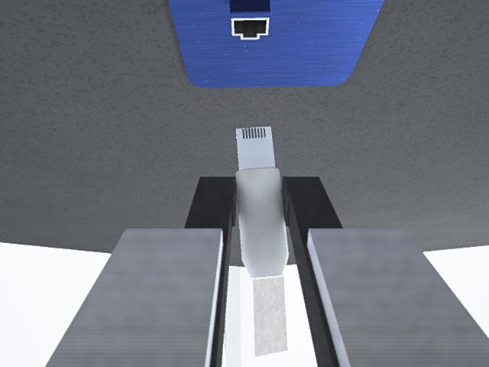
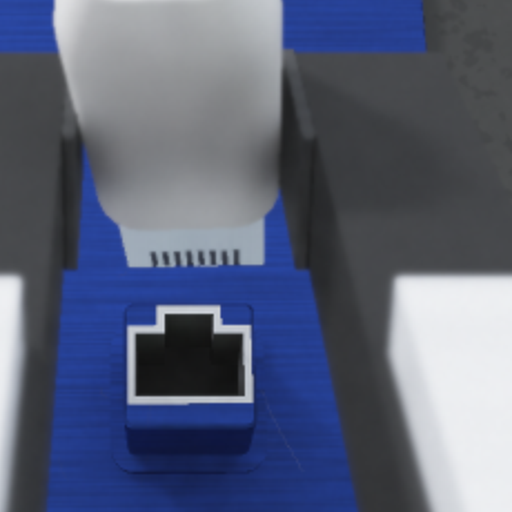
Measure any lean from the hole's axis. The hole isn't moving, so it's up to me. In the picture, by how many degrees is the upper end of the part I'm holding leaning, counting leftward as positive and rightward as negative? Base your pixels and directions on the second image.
3°

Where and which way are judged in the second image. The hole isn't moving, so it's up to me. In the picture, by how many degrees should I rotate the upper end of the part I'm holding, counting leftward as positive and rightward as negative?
-3°

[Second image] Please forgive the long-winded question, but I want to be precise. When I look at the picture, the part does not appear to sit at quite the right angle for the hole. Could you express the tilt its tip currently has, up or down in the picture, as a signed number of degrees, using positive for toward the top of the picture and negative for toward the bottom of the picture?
-3°

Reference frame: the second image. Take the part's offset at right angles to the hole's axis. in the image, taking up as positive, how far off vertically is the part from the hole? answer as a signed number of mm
+1.3 mm

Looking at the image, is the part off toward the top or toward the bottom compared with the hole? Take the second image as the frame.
It's off toward the top of the image.

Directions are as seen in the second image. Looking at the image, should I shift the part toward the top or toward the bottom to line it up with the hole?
Shift it toward the bottom of the image.
